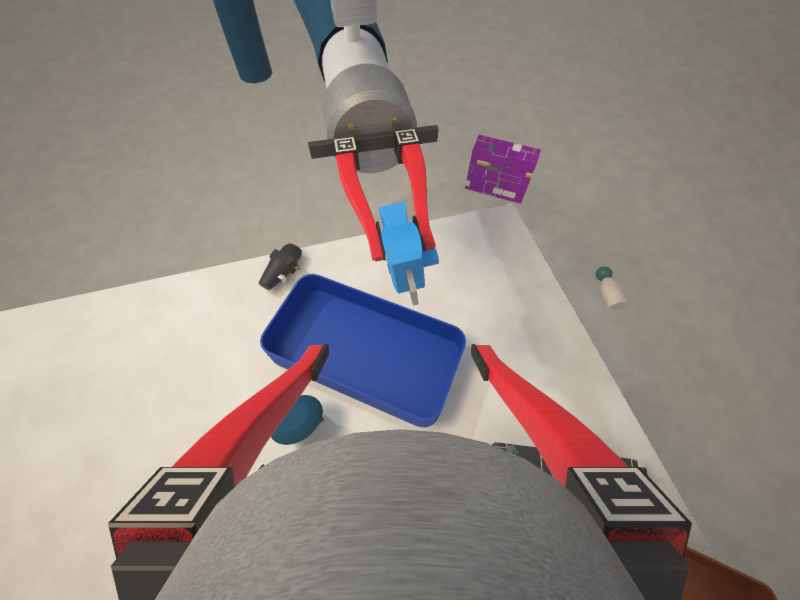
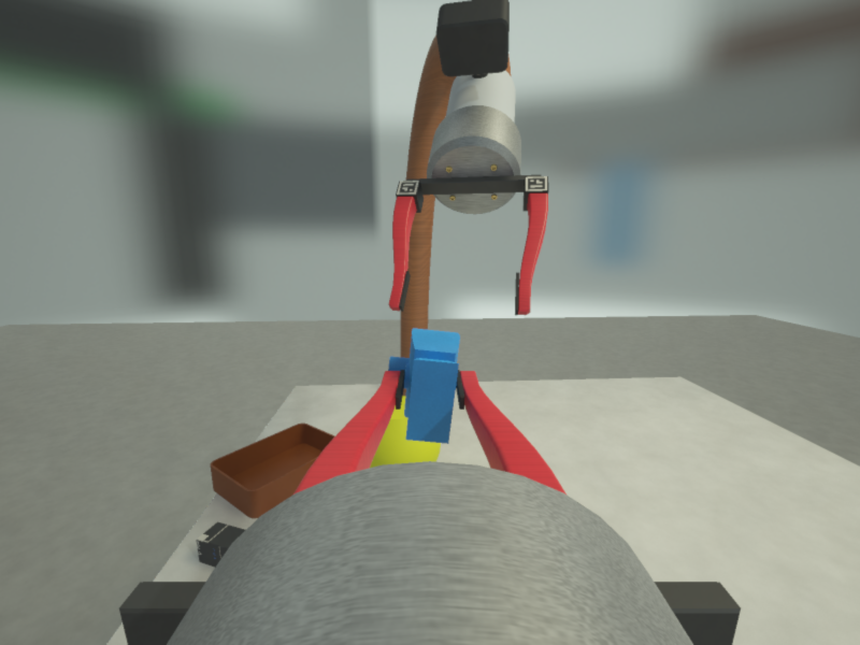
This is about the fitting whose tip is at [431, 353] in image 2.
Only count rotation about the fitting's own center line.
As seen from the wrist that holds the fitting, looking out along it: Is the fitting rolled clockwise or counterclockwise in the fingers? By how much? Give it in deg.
Clockwise, 6 deg

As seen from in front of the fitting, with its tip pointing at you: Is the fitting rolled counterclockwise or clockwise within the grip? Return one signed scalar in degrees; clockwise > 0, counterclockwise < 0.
-6

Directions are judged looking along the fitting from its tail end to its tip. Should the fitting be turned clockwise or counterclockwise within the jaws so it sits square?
Counterclockwise
